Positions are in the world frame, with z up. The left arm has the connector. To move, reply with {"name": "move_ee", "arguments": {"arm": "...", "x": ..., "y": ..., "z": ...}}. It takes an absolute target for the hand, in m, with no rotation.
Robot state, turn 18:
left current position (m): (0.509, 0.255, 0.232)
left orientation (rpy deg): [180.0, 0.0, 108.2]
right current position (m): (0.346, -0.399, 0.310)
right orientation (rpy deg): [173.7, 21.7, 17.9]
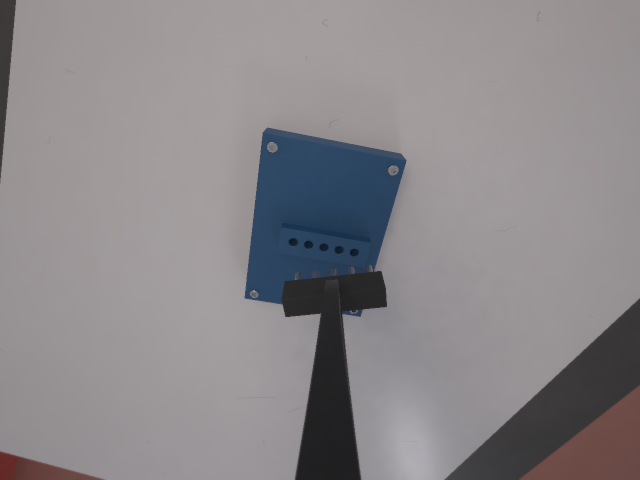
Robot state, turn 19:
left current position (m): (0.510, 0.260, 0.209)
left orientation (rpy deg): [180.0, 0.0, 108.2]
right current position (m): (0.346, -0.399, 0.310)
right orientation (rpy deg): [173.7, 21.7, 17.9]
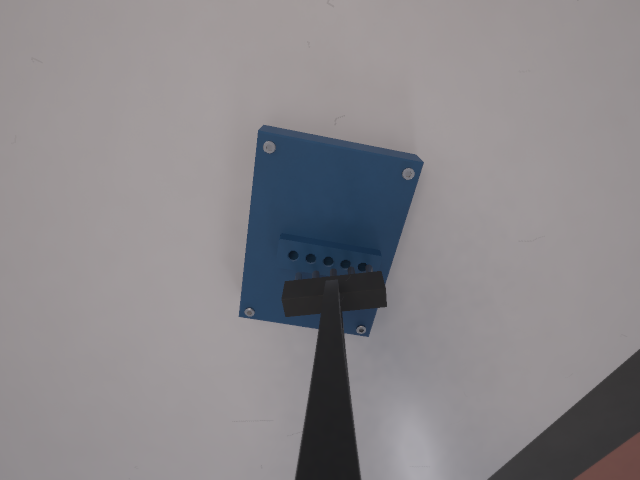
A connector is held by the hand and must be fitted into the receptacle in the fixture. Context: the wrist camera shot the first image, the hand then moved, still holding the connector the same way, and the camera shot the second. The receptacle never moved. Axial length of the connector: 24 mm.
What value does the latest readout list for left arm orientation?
[180.0, 0.0, 108.2]

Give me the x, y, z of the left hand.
(0.510, 0.260, 0.209)

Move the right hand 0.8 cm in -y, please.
{"name": "move_ee", "arguments": {"arm": "right", "x": 0.346, "y": -0.407, "z": 0.310}}
